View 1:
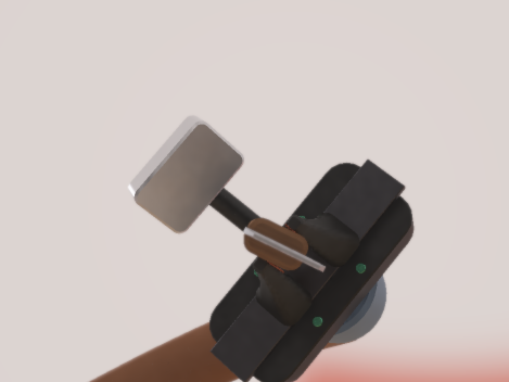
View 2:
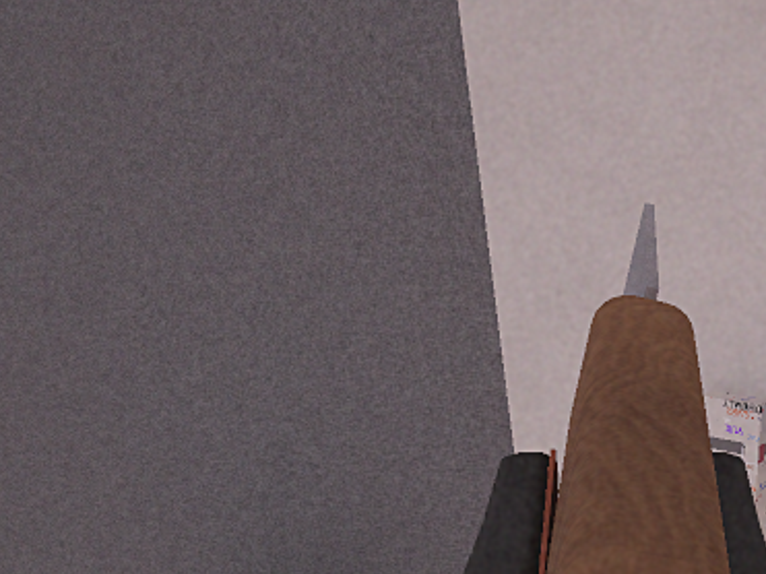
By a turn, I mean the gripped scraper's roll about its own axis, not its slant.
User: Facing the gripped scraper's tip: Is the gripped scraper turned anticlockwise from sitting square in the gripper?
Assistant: Yes
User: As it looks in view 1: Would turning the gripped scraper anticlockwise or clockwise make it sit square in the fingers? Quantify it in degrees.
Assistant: 13° clockwise
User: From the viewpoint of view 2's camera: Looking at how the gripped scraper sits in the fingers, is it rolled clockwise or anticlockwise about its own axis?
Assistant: Clockwise
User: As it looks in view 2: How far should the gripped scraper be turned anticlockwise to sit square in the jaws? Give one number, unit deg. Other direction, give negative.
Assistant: 13
